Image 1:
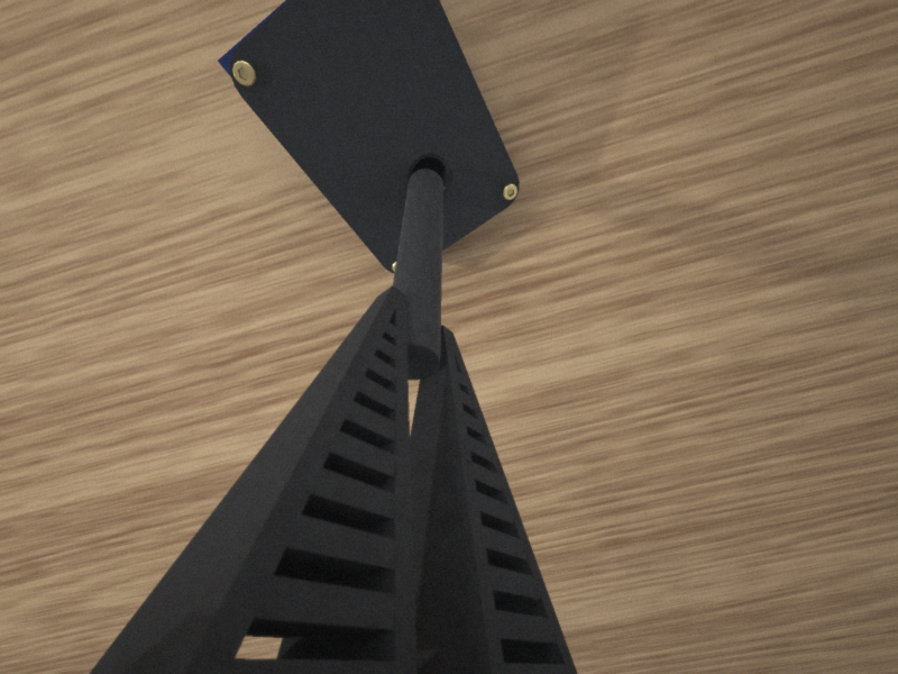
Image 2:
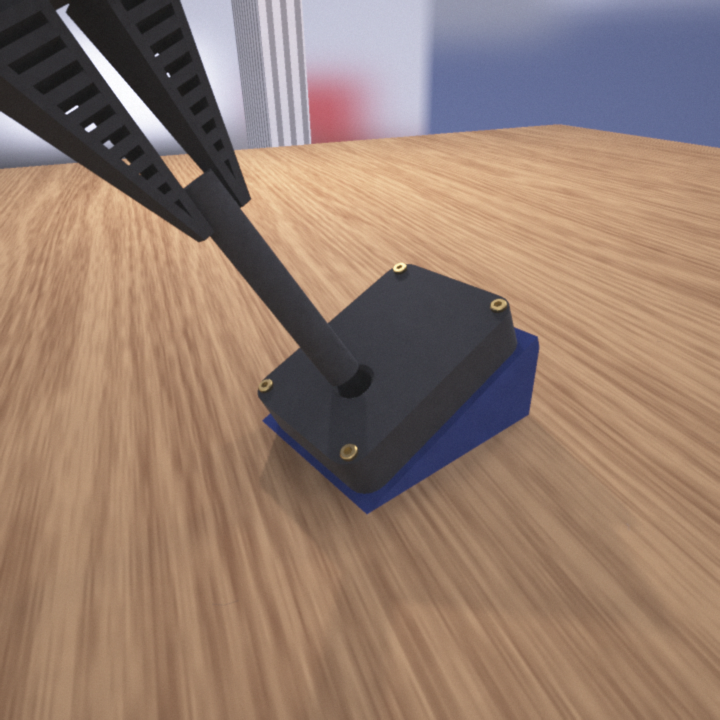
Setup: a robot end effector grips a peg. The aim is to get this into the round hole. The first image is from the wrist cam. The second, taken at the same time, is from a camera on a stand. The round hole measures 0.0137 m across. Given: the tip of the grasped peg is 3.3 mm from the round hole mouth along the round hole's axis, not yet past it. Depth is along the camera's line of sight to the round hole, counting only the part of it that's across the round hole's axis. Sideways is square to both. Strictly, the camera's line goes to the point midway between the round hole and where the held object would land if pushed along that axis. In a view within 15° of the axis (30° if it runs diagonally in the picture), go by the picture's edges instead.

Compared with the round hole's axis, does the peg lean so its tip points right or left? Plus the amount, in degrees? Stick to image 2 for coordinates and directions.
8 degrees right
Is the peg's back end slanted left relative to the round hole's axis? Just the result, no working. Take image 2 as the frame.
yes
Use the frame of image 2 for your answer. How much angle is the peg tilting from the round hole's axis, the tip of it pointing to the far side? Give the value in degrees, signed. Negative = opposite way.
-14
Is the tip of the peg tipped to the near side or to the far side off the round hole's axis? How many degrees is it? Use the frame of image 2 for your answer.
14 degrees to the near side
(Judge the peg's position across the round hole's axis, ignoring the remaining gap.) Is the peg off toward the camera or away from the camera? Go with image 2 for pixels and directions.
away from the camera
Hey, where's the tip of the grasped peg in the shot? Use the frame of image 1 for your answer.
(426, 186)
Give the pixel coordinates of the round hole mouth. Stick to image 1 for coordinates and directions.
(430, 177)
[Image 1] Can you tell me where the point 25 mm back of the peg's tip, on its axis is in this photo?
(422, 223)
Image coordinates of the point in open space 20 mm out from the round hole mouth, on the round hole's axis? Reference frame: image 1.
(440, 193)
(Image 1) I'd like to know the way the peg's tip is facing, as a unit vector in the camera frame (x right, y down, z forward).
[0.00, -0.74, 0.67]
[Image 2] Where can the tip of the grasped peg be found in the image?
(343, 373)
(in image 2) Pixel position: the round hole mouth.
(352, 381)
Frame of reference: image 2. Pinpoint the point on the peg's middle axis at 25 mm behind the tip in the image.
(304, 323)
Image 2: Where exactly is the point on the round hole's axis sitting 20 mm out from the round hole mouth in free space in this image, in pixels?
(333, 344)
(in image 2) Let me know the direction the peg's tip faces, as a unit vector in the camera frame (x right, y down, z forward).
[0.53, 0.71, 0.47]
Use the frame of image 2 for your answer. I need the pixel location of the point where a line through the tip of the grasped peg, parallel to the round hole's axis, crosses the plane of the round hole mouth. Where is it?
(346, 379)
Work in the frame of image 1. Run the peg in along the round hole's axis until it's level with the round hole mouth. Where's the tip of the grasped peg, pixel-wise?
(424, 184)
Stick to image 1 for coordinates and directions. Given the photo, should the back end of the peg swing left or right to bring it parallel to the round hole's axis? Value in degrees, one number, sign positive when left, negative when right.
-12
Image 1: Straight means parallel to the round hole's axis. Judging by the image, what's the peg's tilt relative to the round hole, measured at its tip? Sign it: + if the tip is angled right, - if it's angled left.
12°
